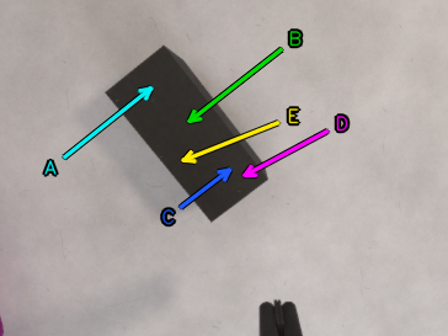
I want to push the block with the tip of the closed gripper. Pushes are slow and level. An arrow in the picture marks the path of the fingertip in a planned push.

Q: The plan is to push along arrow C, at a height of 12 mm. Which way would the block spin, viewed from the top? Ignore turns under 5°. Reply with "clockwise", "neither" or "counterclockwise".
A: counterclockwise

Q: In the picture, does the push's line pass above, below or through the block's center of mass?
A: Below it

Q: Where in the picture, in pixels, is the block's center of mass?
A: (196, 133)

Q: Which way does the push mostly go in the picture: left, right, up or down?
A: right

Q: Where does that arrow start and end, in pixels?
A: From (181, 206) to (229, 170)
